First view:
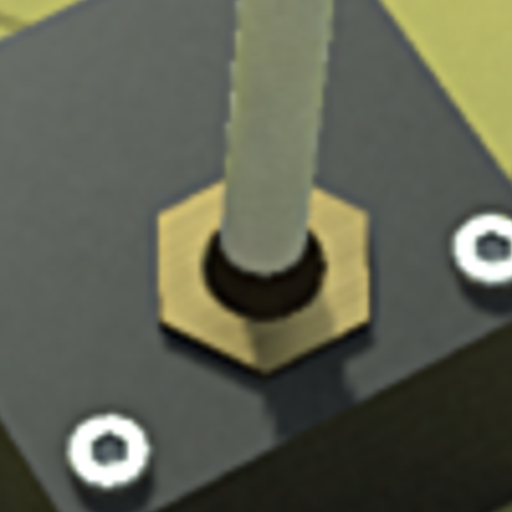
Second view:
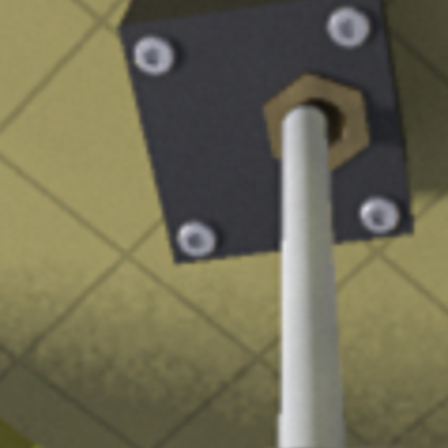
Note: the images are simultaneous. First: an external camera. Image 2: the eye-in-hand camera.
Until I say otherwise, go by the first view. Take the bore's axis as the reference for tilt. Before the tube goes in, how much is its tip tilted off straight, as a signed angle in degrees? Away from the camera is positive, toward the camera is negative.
+2°
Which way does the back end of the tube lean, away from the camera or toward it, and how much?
Toward the camera, 2 degrees.
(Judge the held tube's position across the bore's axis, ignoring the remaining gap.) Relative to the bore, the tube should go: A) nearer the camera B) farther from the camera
A
